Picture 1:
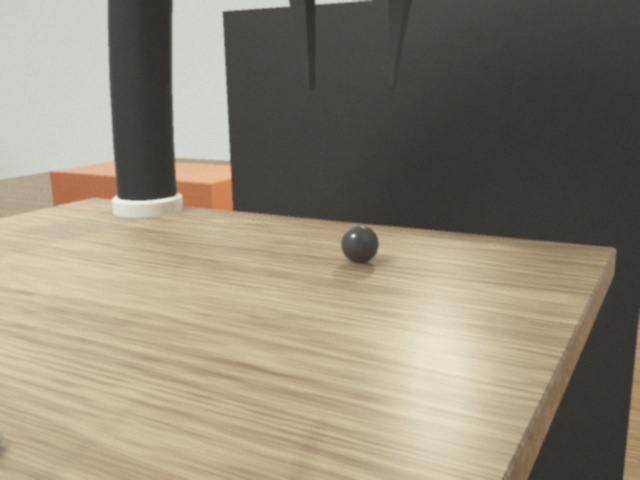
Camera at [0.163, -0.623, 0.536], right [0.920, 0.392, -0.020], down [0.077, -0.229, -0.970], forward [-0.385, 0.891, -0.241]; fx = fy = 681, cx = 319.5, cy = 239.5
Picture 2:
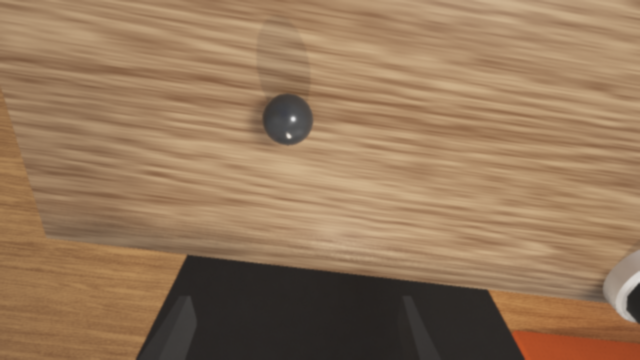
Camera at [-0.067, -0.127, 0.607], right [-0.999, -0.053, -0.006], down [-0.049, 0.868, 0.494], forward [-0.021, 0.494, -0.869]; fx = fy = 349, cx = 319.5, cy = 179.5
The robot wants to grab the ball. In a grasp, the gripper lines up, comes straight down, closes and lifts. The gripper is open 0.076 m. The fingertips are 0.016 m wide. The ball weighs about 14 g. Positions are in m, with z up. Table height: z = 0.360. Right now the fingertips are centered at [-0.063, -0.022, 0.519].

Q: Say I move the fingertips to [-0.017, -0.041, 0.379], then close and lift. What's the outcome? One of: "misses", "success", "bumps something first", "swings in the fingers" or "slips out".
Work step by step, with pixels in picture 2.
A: Open fingertips: [188, 121] and [298, 120]
Their height above the table: 0.019 m
Way in: a finger hits the ball at [297, 128].
Answer: bumps something first
